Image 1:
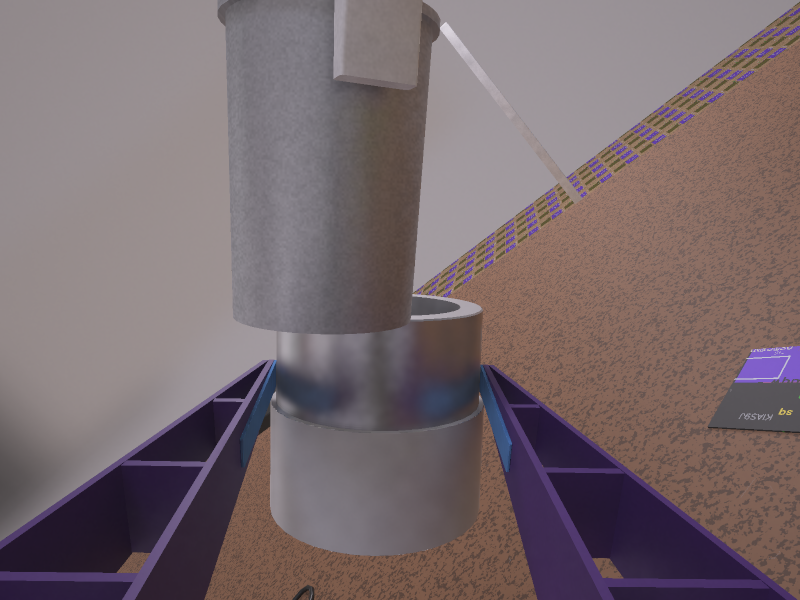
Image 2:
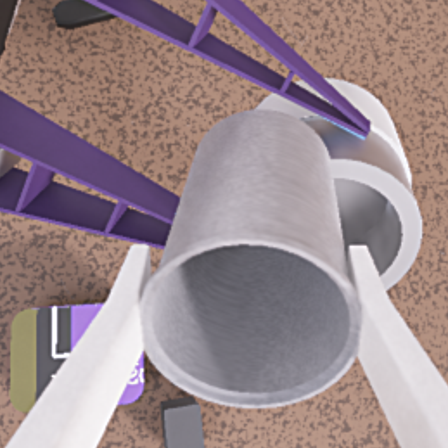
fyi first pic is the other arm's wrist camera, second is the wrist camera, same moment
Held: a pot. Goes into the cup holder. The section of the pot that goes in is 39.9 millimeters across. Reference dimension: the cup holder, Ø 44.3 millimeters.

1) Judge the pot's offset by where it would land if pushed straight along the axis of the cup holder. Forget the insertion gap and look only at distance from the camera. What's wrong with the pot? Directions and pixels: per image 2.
Too close to the camera.

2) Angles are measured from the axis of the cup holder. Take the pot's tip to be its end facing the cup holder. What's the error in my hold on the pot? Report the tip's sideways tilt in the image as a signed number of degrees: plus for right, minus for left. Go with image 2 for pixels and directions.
1.7°

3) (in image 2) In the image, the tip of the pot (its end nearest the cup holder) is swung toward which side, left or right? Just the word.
right
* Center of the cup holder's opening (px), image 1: (380, 303)
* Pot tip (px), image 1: (323, 316)
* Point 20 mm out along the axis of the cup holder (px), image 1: (382, 231)
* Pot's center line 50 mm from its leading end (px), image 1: (329, 87)
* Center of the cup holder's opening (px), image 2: (330, 239)
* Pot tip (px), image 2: (262, 171)
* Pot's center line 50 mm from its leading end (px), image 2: (253, 285)
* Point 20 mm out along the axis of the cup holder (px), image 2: (336, 281)
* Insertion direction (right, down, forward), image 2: [0.00, -0.49, 0.87]
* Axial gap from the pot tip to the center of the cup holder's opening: 1 mm
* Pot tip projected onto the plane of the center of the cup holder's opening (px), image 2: (262, 170)
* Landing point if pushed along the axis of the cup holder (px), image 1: (323, 319)

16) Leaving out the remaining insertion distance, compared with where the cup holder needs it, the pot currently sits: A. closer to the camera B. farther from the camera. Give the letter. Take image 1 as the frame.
A

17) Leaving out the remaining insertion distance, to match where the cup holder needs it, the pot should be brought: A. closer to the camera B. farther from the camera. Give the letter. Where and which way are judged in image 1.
B
